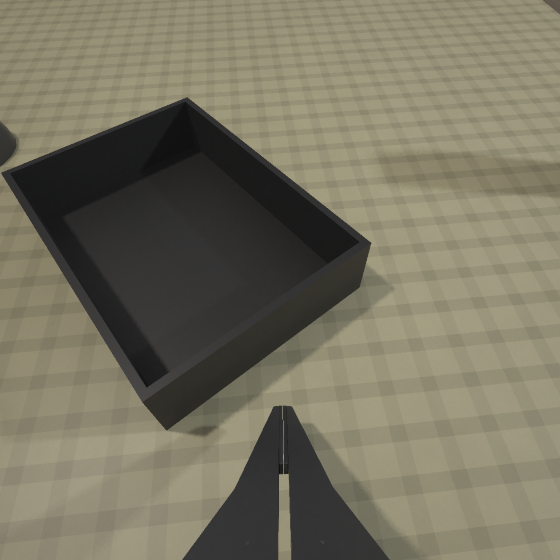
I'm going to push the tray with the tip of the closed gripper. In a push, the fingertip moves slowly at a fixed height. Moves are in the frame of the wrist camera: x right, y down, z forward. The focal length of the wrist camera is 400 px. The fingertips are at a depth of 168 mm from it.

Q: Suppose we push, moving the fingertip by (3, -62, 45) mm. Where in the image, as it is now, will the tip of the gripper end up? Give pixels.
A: (287, 266)

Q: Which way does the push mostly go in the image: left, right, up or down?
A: up

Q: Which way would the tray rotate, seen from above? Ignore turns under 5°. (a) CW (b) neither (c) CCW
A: c
